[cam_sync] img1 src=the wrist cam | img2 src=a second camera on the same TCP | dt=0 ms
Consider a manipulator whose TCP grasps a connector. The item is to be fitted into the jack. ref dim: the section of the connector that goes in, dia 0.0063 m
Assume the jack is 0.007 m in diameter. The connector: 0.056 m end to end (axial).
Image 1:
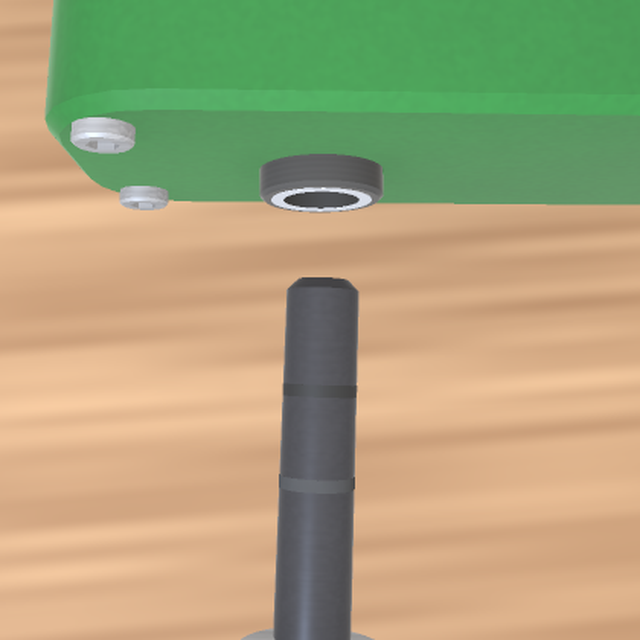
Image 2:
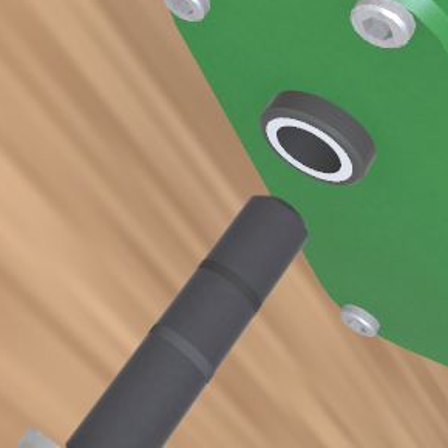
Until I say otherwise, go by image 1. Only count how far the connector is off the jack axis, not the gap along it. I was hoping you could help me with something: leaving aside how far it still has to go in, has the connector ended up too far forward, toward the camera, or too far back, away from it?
forward
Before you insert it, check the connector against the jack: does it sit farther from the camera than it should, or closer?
Closer
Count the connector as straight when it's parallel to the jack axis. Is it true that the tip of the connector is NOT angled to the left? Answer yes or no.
yes
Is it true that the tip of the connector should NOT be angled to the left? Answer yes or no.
no
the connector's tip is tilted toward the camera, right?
yes
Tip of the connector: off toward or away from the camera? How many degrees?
Toward, 2°
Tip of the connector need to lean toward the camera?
No
